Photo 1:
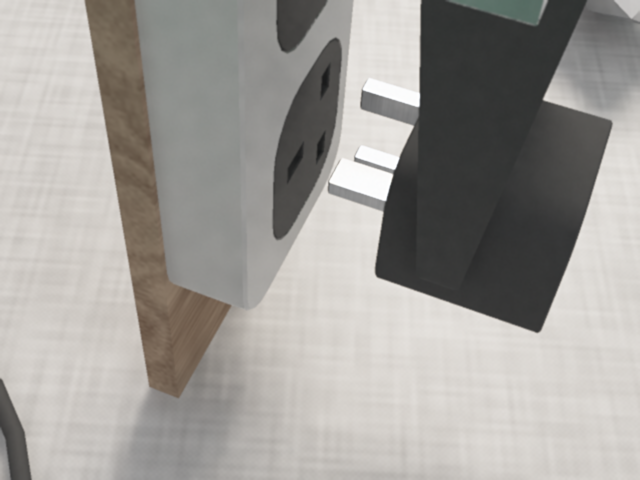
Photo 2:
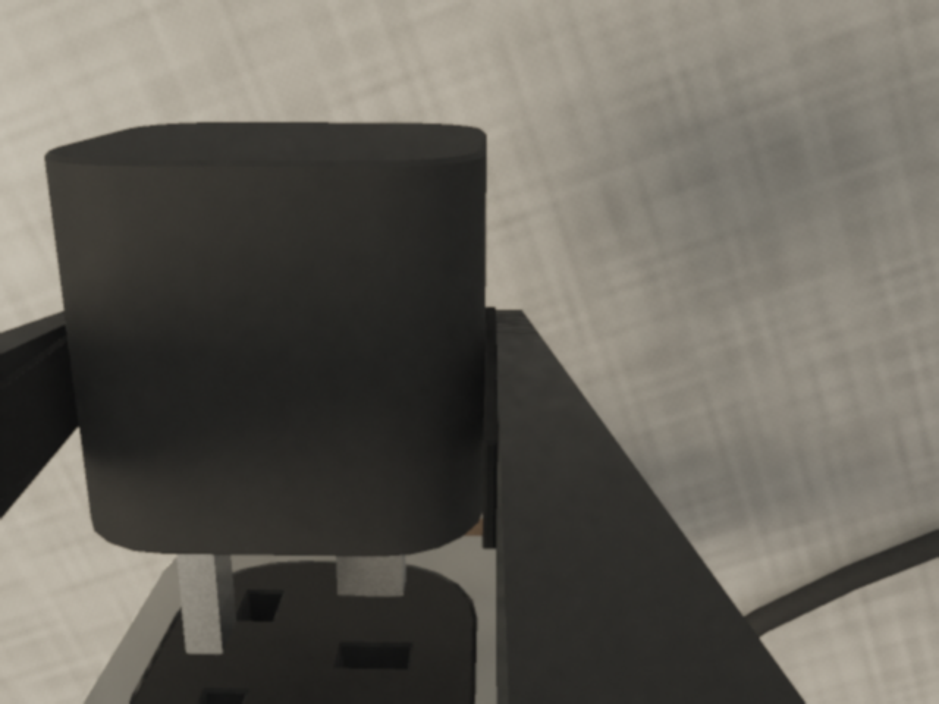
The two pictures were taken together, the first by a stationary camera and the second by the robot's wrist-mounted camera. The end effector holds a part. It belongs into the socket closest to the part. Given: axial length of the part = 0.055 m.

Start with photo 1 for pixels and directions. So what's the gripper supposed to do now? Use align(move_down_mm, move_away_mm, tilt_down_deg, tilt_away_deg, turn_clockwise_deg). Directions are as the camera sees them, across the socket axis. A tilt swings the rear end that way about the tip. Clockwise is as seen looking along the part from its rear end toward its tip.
align(-0.1, -0.1, 0, 0, 0)
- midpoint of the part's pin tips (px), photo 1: (345, 153)
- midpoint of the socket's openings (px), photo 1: (307, 141)
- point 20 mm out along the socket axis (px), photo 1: (387, 167)
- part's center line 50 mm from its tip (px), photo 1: (553, 221)
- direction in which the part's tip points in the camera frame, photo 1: [-0.93, -0.32, 0.20]
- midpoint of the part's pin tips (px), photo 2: (312, 589)
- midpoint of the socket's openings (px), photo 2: (315, 654)
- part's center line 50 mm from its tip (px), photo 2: (290, 186)
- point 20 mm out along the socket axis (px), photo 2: (308, 512)
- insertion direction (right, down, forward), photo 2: [-0.01, 0.95, 0.31]
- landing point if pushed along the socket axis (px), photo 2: (315, 653)
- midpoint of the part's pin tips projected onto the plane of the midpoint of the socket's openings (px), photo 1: (307, 141)
